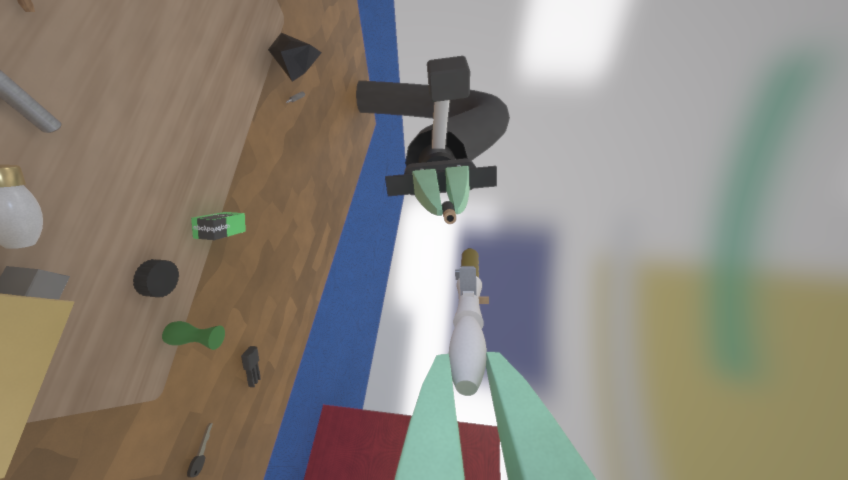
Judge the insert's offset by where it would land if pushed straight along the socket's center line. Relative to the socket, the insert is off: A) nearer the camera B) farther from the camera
A
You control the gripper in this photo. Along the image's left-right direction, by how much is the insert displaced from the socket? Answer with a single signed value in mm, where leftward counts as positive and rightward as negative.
-5.8 mm
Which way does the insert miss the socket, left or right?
right
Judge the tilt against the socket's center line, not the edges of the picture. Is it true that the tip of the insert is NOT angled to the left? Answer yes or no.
yes
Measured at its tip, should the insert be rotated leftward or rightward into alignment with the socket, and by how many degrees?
Leftward, 9°
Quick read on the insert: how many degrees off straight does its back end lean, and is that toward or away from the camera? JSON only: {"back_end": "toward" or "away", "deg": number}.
{"back_end": "toward", "deg": 3}
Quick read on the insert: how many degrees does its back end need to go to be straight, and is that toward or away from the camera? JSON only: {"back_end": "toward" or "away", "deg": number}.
{"back_end": "away", "deg": 3}
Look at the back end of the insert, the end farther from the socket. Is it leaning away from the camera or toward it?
Toward it
